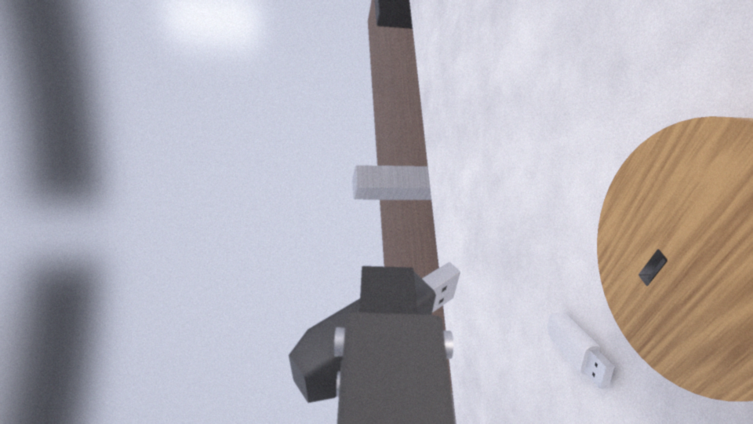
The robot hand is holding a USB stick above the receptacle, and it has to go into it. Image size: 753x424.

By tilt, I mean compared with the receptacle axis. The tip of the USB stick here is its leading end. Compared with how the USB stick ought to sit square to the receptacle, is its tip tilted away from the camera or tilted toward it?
Away from the camera
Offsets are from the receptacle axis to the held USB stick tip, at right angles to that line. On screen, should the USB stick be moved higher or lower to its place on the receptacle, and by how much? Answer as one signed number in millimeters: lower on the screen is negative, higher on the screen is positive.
+1.8 mm
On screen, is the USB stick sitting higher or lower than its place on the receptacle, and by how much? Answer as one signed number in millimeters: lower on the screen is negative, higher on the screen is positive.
-1.8 mm
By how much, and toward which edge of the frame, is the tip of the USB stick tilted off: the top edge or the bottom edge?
26° toward the top edge
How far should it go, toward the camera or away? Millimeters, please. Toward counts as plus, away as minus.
-5.3 mm
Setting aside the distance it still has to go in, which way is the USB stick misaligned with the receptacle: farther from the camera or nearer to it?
Nearer
